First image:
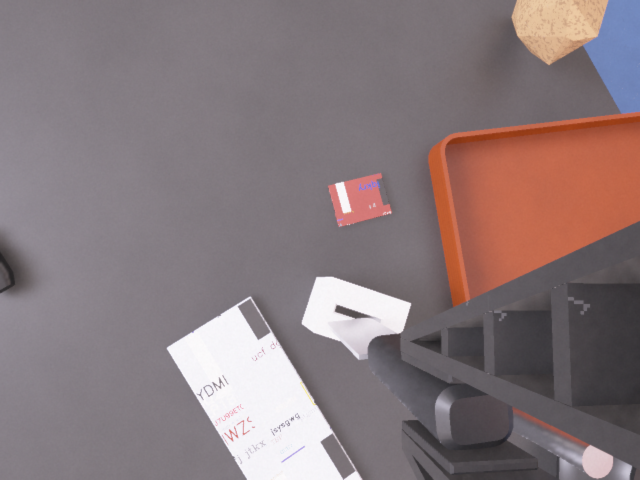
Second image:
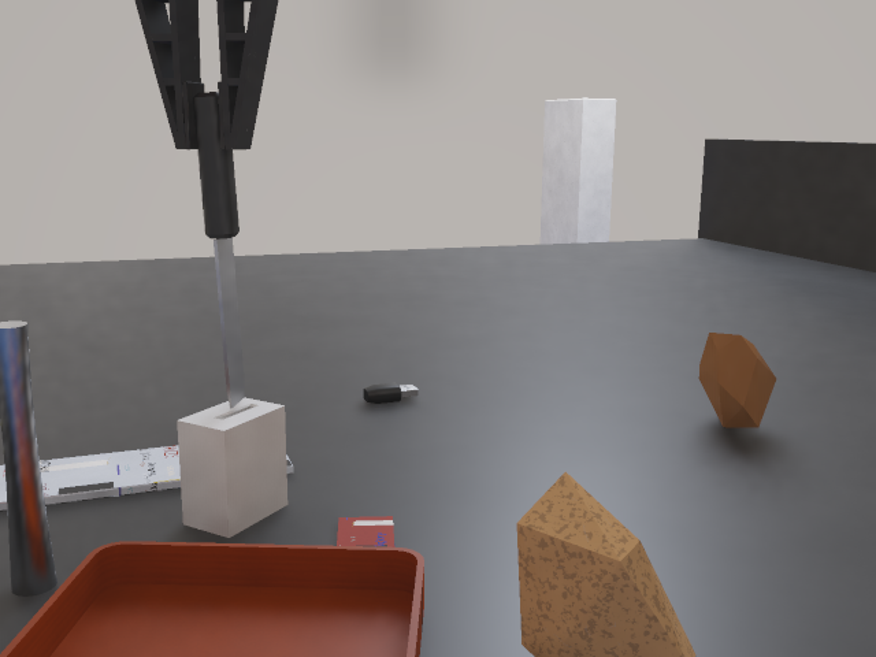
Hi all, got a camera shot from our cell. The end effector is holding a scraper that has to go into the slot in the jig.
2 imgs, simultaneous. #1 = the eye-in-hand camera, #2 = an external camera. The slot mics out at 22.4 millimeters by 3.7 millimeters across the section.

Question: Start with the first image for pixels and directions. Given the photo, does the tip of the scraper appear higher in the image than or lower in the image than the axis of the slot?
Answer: Lower
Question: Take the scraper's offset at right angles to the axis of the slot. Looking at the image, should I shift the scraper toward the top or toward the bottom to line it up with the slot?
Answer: Shift it toward the top of the image.
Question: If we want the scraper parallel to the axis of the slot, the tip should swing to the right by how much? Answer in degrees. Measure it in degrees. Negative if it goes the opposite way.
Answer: -1.4
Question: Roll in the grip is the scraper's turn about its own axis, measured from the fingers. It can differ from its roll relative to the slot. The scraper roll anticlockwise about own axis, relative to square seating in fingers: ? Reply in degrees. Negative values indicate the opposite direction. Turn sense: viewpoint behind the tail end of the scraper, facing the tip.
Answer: 5.7
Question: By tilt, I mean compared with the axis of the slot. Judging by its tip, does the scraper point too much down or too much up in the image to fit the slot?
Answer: up
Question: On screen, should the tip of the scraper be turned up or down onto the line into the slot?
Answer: down
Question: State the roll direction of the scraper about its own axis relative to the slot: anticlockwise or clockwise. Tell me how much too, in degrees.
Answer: Anticlockwise, 23.7°
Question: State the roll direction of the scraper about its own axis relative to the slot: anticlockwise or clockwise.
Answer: Anticlockwise
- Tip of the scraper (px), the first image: (347, 320)
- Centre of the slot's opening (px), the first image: (358, 315)
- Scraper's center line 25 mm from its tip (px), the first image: (358, 329)
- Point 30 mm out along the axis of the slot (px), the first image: (375, 320)
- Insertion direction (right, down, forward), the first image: [-0.15, 0.08, 0.98]
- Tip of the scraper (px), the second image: (237, 403)
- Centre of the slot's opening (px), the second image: (236, 411)
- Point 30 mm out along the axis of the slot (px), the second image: (233, 345)
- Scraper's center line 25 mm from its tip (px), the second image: (232, 348)
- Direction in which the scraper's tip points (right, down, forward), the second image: [0.04, 0.98, 0.19]
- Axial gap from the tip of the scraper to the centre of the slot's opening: 0.0019 m
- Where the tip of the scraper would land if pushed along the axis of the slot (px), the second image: (237, 407)
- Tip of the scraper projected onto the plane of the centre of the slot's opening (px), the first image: (346, 320)
